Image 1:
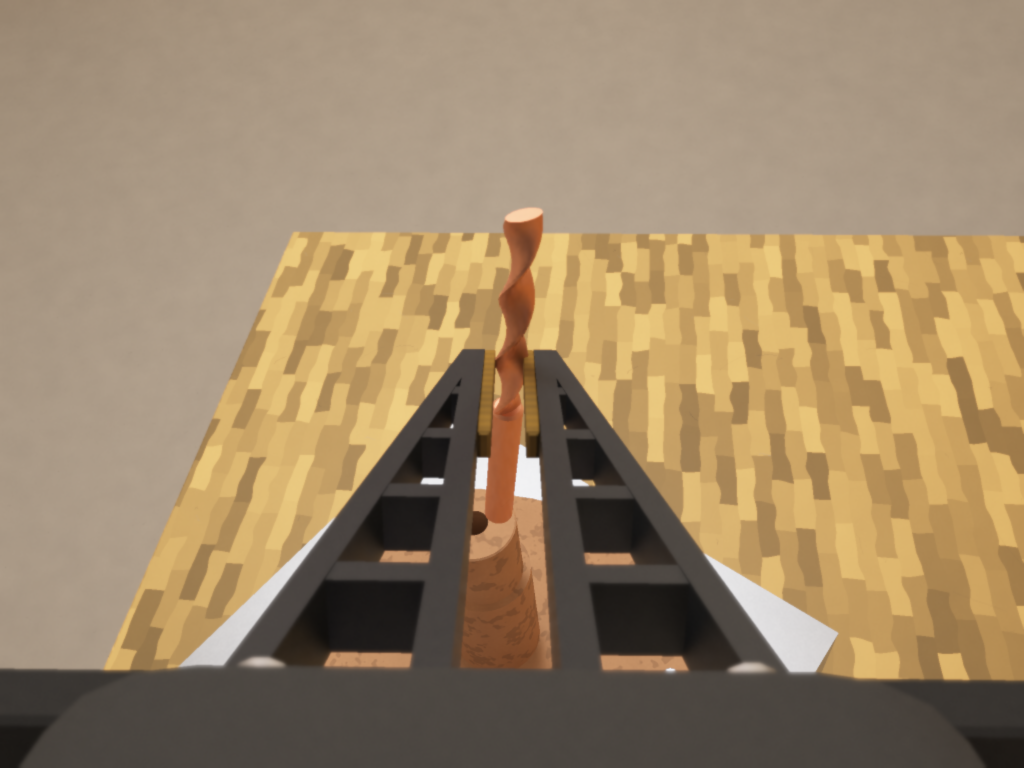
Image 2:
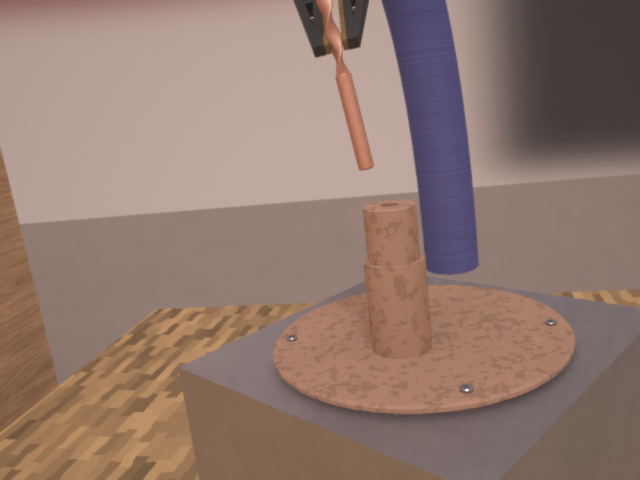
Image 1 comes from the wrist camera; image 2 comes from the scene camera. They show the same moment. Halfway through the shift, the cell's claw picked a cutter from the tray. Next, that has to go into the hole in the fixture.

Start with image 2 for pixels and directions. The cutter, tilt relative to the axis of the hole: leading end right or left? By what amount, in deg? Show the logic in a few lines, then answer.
Leading end at (366, 168)
50 mm back along its center line: (335, 43)
If it were straight, that would be at (353, 39)
The difference has a component of 18.8 px left
At about 2.62 px/mm, that's 18.8 / 2.62 = 7.2 mm
Its top leans asin(7.2 / 50) = 8° that way, so its leading end points right
Final answer: right, 8 degrees
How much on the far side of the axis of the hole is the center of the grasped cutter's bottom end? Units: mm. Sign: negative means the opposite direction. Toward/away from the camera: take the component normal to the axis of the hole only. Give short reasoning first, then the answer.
Image 2: leading end at (366, 168), hole at (388, 204)
Image 1: leading end at (498, 513), hole at (474, 522)
Let g be the gap along the axis, d the offset away from image 2's camera, and s the offset to the right in image 2
s ≈ -7.4 mm
In image 2 it looks 15.3 mm out along the axis: 0.98 g + 0.19 d = 15.3
In image 1 it looks 0.9 mm out along the axis: 0.55 g - 0.82 d + 0.16 s = 0.9
Solving: g = 14.3 mm, d = 7.0 mm
Final answer: 7.0
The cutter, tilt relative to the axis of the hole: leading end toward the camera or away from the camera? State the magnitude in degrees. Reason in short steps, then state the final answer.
If it were straight, the cutter would be seen about 82° from end-on
It's seen about 83° from end-on
Its top leans 83 - 82 = 1° away from the camera, so its leading end points toward the camera
Final answer: toward, 1 degree
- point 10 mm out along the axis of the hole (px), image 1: (469, 500)
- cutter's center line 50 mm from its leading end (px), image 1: (511, 366)
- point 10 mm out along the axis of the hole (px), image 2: (386, 179)
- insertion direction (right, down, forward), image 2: [0.12, 0.96, 0.24]
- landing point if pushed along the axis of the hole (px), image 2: (370, 203)
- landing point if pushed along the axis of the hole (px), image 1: (504, 545)
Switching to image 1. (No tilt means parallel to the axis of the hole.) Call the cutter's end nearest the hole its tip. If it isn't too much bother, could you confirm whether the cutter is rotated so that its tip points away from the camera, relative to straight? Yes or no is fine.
Yes
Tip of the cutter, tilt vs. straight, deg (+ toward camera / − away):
-2°
